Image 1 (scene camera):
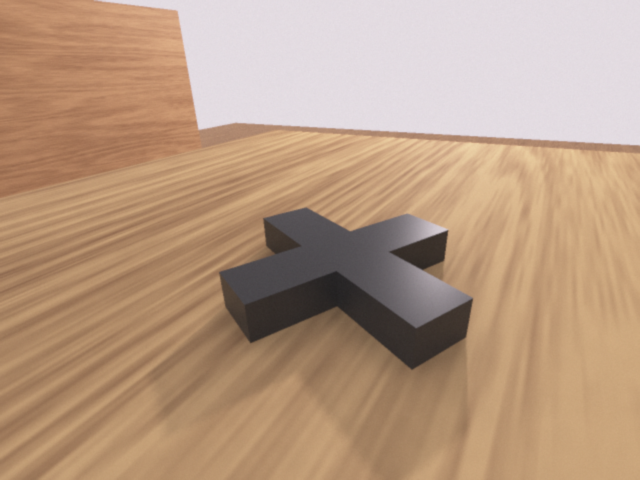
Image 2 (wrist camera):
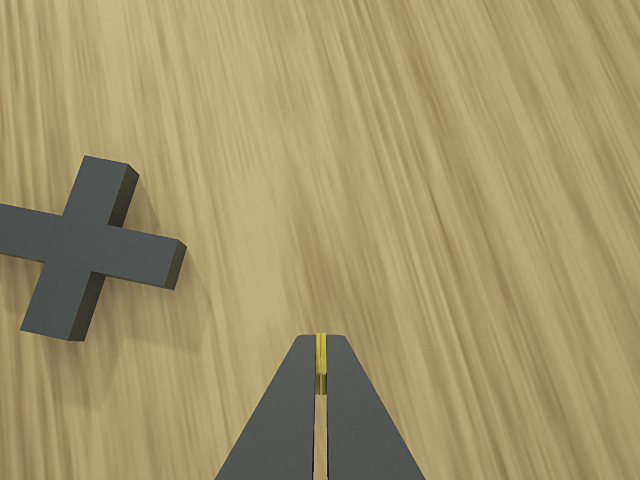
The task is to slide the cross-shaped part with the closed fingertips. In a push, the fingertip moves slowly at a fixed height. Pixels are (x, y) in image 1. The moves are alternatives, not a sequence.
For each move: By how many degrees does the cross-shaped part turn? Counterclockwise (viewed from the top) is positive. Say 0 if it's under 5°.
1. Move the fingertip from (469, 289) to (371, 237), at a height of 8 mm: 31
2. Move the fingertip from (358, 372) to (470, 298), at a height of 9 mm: 31
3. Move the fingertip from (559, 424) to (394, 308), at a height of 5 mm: 0
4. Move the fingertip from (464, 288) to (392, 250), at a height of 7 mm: 18
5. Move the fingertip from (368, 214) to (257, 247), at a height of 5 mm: 40
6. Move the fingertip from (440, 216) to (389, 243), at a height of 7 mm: 0
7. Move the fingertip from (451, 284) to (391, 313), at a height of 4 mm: -28
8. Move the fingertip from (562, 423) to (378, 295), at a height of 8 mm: 0
